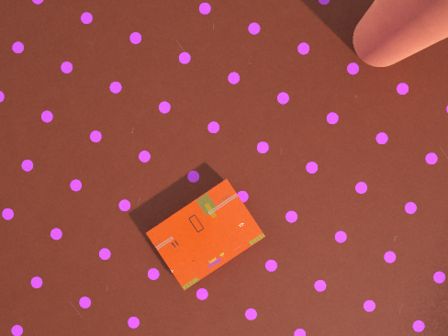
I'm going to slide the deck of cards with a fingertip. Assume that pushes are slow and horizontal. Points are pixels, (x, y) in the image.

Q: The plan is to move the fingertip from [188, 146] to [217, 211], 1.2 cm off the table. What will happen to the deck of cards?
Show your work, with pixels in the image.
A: In the image, it goes mostly down.
The center of mass is at [204, 233].
The push's line passes right of the center of mass.
Pushing down, right of the center of mass, turns it clockwise.
Answer: It slides, and turns clockwise by about 20° (seen from above).
